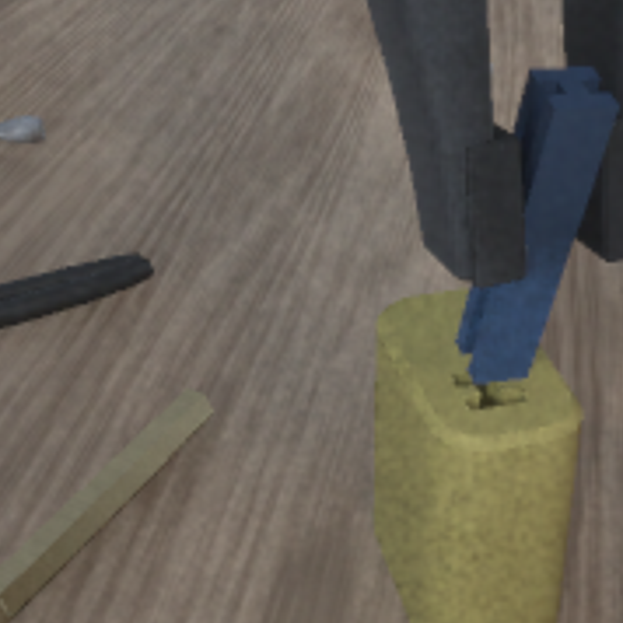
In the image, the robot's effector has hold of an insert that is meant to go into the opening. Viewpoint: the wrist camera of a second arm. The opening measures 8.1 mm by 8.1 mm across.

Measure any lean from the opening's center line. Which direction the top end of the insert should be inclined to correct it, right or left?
It should be inclined to the left.

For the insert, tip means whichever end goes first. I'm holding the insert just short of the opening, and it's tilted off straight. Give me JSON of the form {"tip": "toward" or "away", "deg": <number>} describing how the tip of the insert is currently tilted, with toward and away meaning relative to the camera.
{"tip": "away", "deg": 10.6}

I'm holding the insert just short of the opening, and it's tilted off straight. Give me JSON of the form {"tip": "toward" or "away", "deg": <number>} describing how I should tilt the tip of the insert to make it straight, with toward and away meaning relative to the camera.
{"tip": "toward", "deg": 10.6}

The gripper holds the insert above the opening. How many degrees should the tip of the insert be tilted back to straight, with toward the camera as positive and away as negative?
+10.6°
